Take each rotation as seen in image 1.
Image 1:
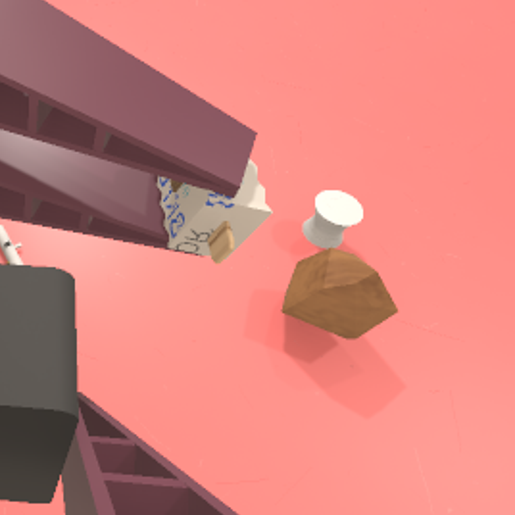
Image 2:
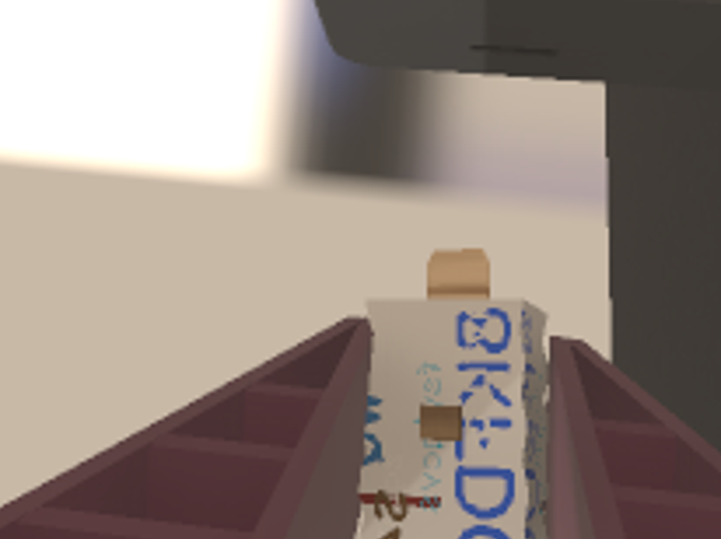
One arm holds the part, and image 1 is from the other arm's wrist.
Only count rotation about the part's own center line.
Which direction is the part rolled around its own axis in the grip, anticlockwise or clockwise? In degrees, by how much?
clockwise, 14.5 degrees
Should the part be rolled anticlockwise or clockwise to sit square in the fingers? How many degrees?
anticlockwise, 14.5 degrees
